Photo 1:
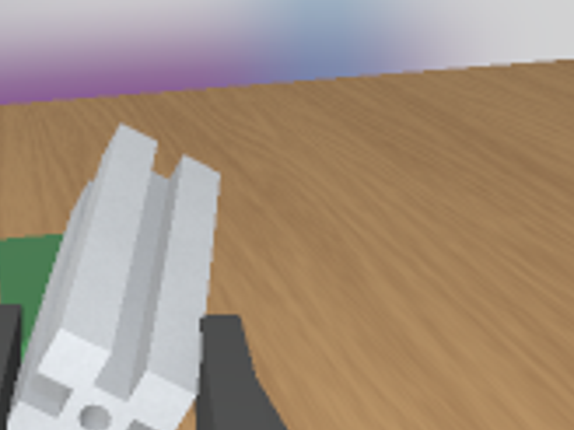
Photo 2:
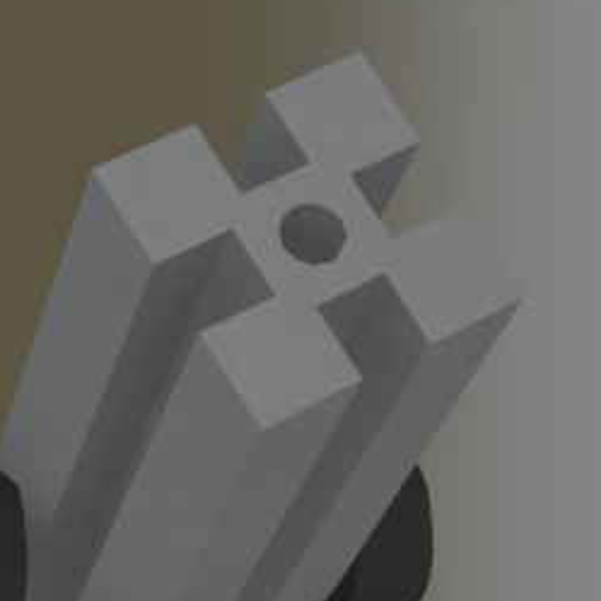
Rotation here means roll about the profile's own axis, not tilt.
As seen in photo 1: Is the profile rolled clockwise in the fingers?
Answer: yes

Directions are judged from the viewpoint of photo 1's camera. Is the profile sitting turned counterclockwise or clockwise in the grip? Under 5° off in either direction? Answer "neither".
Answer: clockwise

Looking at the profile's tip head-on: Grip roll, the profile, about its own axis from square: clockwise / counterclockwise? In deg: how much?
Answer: 24° counterclockwise

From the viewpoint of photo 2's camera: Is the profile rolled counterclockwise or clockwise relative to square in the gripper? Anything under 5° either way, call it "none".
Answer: counterclockwise
